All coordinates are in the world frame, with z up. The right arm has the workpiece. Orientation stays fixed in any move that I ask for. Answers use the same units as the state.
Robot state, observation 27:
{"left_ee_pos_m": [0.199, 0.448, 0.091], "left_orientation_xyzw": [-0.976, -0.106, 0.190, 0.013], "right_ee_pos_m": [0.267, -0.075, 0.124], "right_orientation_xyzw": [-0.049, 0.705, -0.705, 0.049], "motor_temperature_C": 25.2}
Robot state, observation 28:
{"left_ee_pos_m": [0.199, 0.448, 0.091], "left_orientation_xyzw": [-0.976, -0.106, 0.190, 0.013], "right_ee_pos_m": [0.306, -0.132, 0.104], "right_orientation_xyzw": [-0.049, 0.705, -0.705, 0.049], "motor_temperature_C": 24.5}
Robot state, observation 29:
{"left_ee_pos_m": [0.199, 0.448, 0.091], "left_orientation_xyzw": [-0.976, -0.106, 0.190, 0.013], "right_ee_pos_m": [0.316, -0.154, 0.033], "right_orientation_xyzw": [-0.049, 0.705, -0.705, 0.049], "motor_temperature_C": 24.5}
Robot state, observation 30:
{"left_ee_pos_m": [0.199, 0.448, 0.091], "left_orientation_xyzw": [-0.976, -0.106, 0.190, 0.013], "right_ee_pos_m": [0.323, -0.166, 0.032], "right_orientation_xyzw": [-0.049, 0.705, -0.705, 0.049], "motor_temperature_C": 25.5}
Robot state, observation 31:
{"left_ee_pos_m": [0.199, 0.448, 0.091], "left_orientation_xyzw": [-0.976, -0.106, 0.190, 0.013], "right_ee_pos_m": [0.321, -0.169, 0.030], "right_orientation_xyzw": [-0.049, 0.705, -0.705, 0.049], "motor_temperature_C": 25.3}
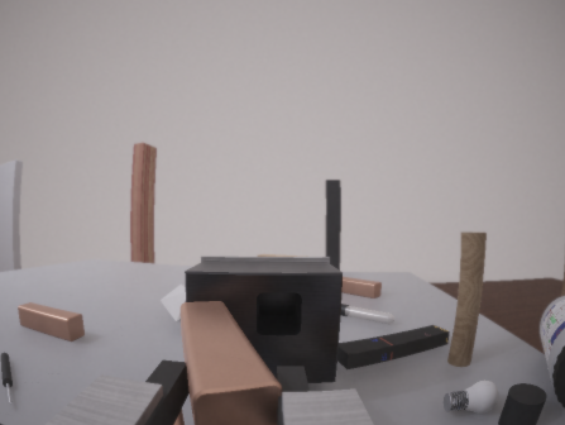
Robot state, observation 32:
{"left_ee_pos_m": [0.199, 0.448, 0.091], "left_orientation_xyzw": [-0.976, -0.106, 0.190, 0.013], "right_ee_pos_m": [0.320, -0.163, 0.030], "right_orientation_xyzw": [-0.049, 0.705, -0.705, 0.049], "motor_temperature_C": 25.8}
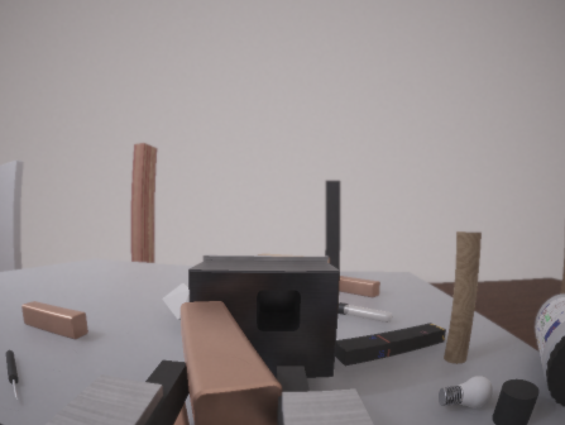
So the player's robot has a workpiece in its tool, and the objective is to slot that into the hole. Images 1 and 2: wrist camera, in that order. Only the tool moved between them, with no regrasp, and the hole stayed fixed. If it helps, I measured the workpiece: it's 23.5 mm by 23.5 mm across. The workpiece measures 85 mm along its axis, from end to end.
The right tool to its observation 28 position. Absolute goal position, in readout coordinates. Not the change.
[0.306, -0.132, 0.104]
